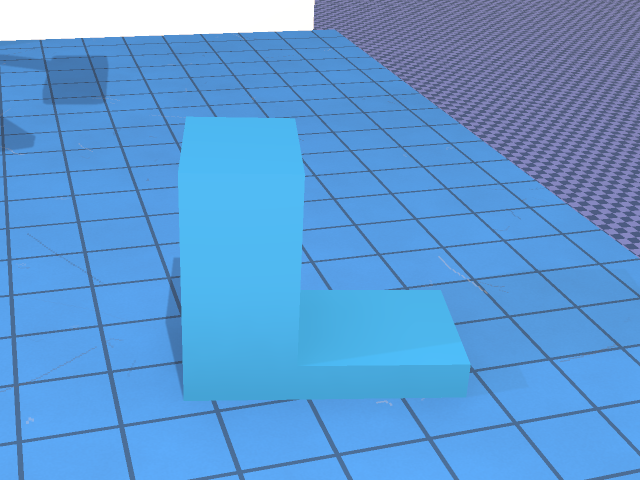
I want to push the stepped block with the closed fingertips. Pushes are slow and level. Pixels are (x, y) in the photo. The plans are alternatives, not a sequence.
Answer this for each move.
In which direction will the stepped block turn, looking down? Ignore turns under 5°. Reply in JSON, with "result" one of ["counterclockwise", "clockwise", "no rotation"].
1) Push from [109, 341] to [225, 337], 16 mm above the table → {"result": "counterclockwise"}
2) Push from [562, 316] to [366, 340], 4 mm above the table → {"result": "no rotation"}
